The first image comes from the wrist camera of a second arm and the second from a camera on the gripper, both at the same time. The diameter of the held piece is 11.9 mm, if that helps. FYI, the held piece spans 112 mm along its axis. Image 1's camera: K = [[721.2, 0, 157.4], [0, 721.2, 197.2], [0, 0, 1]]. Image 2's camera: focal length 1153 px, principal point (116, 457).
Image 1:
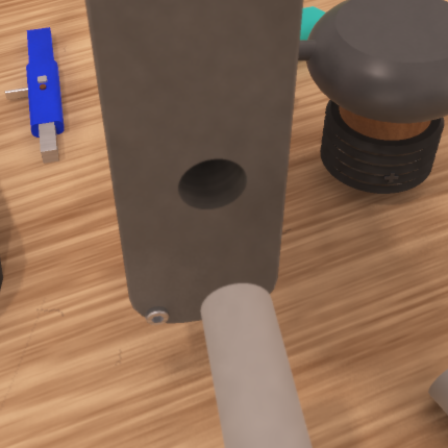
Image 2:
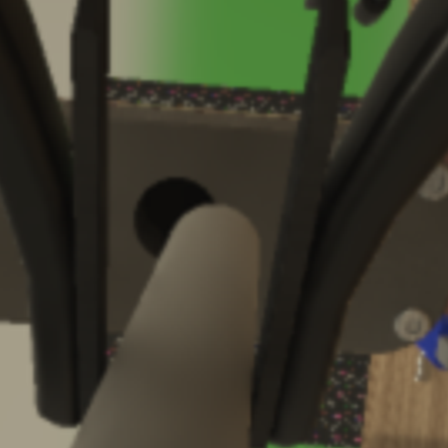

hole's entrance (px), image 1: (212, 185)
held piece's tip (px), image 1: (236, 307)
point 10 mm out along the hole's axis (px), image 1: (222, 224)
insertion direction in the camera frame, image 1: [-0.12, -0.70, 0.70]
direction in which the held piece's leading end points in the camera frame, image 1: [-0.10, -0.67, 0.74]
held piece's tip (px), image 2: (214, 250)
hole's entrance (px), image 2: (175, 220)
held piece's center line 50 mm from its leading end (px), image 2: (187, 353)
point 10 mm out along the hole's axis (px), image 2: (174, 230)
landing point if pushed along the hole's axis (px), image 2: (213, 225)
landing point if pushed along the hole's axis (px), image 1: (211, 206)
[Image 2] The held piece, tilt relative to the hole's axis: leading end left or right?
right
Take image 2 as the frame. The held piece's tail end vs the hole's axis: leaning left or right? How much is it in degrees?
left, 2.9°
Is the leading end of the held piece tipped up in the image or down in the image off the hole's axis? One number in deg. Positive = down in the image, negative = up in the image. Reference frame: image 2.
-1.3
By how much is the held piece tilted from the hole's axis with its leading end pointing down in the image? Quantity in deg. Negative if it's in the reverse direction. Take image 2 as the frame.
-1.3
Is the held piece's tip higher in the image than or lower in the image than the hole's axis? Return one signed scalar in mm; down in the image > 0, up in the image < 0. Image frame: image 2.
+0.7
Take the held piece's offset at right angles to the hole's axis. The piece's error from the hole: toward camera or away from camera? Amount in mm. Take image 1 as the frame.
Away from camera, 5.5 mm.
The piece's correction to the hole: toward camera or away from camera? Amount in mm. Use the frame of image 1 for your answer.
Toward camera, 5.5 mm.
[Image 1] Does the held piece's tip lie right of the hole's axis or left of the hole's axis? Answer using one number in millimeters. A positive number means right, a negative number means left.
-1.2
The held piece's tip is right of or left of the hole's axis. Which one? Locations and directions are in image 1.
left
